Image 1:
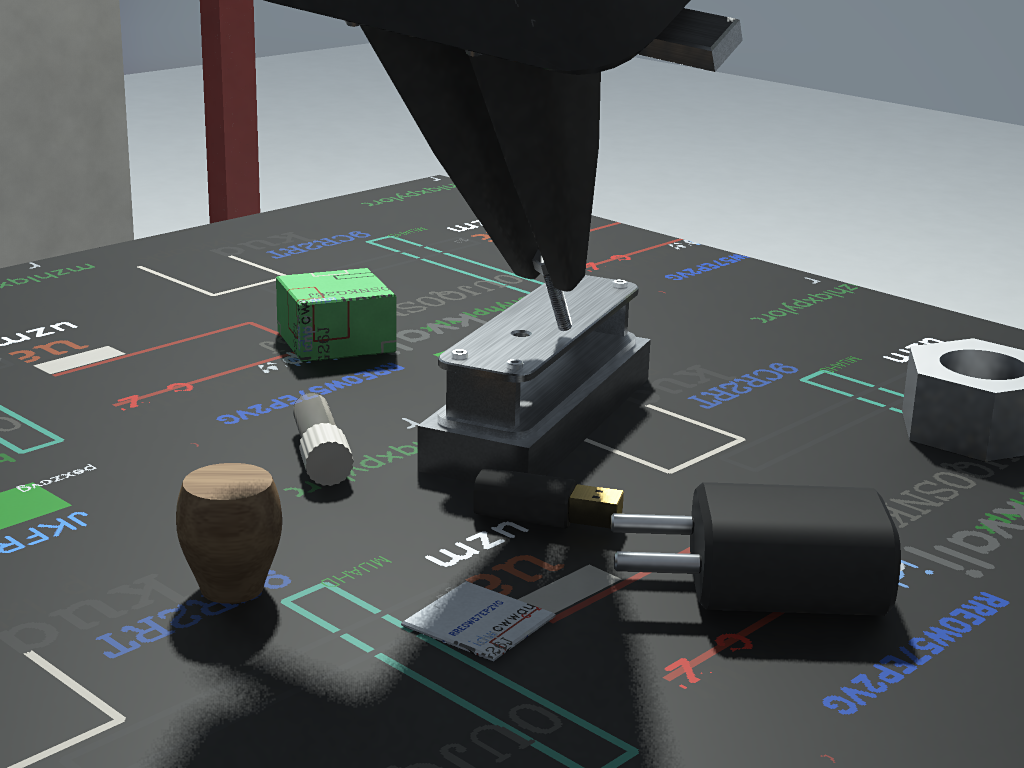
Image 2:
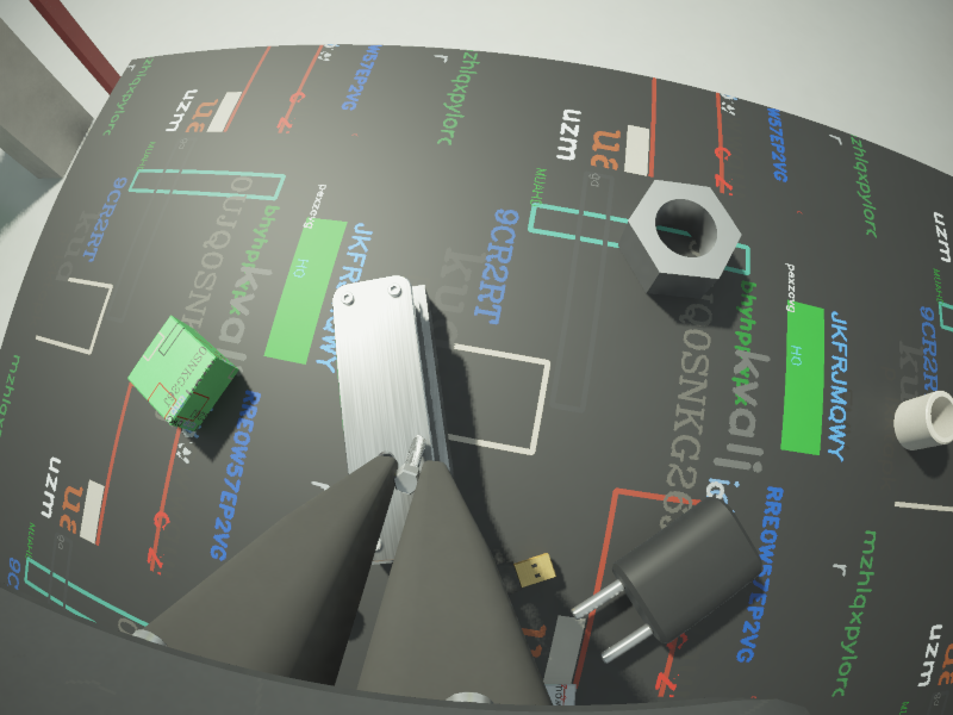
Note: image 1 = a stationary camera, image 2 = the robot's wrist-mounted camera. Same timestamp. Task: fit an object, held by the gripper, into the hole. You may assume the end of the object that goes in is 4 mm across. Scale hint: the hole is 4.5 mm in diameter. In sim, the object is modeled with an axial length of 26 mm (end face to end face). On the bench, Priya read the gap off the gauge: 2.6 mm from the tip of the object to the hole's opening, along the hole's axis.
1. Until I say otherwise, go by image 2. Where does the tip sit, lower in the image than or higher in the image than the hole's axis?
higher
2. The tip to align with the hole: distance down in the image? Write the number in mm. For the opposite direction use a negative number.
6
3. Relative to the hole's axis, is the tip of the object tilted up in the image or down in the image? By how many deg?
up, 28.7°
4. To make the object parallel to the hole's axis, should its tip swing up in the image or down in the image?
down
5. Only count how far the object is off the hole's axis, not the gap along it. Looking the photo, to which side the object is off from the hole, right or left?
Right
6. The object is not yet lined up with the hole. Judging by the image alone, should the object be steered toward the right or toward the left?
Toward the left
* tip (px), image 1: (565, 326)
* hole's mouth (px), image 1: (521, 333)
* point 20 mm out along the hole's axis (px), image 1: (523, 262)
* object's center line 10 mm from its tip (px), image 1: (557, 300)
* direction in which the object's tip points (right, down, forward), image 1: [0.22, 0.67, 0.71]
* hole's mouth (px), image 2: (386, 460)
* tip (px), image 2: (419, 441)
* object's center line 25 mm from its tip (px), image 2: (407, 480)
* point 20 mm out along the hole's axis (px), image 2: (369, 455)
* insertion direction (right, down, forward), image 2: [0.05, 0.25, 0.97]
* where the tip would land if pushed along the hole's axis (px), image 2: (420, 442)
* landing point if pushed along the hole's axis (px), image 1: (564, 335)
